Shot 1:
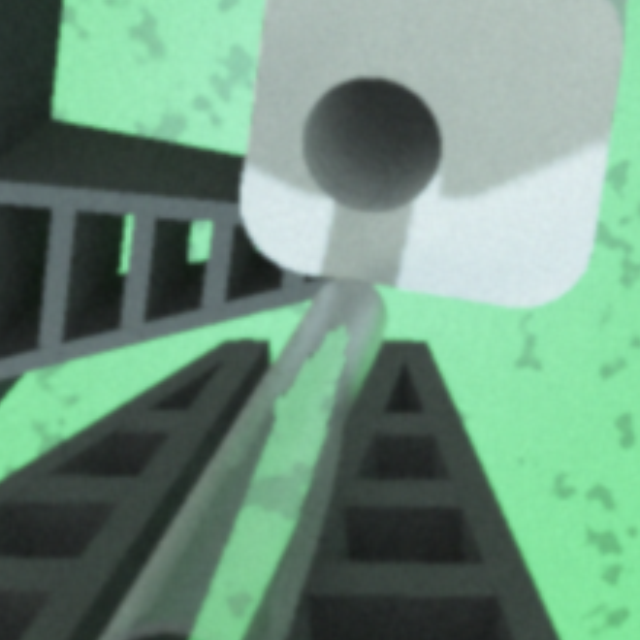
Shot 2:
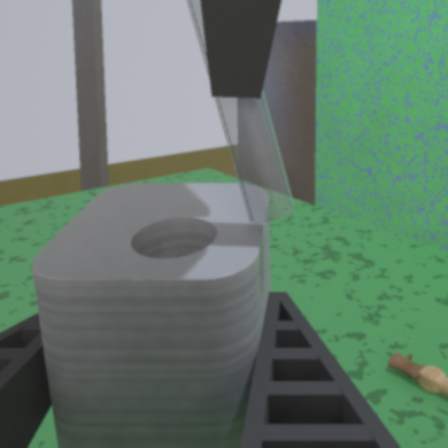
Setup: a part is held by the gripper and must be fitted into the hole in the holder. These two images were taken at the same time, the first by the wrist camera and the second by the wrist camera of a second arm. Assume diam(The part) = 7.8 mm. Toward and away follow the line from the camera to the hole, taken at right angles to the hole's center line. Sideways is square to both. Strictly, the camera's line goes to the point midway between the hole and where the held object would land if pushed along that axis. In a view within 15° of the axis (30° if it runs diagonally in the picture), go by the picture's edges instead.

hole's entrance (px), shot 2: (175, 236)
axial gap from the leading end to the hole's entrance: 4 mm
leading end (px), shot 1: (347, 318)
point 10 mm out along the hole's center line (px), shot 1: (348, 182)
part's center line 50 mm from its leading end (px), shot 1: (251, 525)
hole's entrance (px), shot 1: (371, 145)
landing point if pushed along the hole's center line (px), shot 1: (356, 300)
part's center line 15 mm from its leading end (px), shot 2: (248, 127)
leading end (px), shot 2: (271, 213)
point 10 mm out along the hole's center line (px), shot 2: (171, 180)
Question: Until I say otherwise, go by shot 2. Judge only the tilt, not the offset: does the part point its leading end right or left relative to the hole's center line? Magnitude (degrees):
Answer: right, 13°
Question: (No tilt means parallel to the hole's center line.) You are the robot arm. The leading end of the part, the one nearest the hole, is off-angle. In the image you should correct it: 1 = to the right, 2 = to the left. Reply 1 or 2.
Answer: 2
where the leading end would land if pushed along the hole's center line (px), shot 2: (272, 234)
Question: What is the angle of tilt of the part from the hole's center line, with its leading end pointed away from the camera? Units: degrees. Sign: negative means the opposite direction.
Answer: -8
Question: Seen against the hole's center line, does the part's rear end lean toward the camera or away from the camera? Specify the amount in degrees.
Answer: away, 8°
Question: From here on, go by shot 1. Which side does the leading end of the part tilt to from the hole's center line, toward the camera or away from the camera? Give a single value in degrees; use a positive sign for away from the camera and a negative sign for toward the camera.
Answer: 15
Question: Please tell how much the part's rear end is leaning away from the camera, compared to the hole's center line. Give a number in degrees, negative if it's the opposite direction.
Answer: -15
